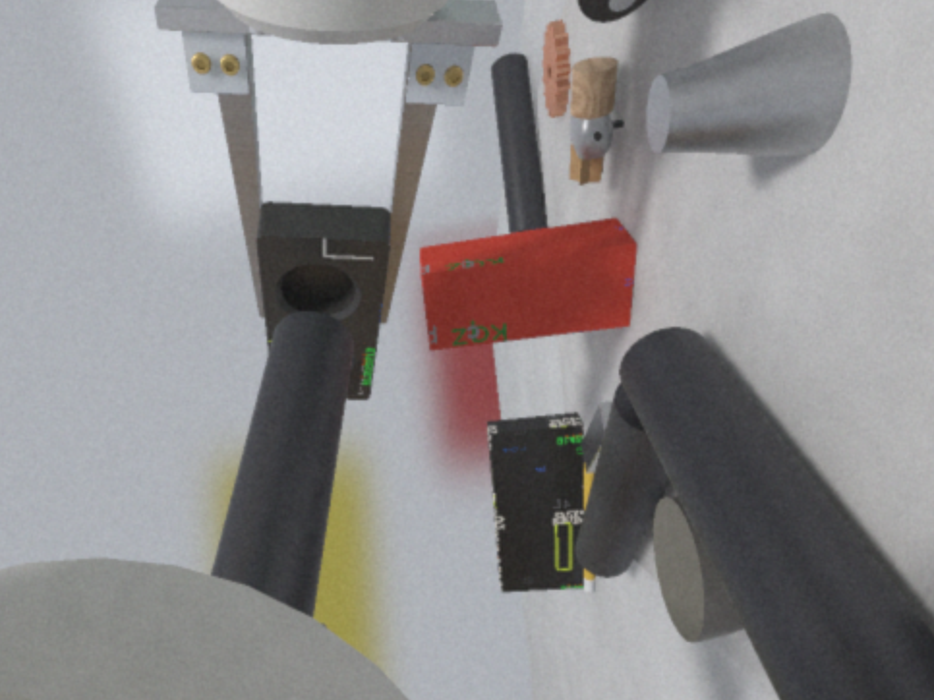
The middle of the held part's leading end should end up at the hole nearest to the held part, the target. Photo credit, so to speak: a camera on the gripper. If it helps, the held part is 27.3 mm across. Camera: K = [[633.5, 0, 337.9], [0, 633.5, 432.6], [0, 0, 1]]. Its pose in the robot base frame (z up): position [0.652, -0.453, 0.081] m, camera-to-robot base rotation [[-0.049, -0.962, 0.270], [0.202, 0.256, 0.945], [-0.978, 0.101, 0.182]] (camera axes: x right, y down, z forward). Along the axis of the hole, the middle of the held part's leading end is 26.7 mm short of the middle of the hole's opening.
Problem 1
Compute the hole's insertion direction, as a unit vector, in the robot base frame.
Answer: [0.97, 0.25, -0.03]
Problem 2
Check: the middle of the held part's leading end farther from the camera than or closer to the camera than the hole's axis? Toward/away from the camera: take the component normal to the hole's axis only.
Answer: Closer
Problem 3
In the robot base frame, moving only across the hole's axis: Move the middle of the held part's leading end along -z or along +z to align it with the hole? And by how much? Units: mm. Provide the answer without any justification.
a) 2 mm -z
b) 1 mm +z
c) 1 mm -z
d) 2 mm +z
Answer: d
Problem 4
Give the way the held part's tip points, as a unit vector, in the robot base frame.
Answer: [0.92, 0.39, -0.09]
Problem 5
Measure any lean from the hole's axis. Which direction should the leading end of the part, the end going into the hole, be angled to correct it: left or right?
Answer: left
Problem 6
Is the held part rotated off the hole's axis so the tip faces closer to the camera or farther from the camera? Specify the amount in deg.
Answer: 7° farther
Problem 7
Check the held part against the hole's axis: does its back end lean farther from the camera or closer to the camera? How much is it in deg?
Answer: 7° closer
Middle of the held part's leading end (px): (313, 342)
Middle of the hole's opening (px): (317, 295)
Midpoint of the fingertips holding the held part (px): (256, 634)
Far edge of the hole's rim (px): (316, 319)
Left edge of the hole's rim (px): (280, 292)
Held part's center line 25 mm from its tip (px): (302, 398)
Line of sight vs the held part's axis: 46°
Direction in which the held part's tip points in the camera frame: [0.12, -0.79, 0.60]
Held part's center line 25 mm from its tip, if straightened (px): (309, 405)
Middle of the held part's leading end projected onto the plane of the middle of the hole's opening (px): (317, 282)
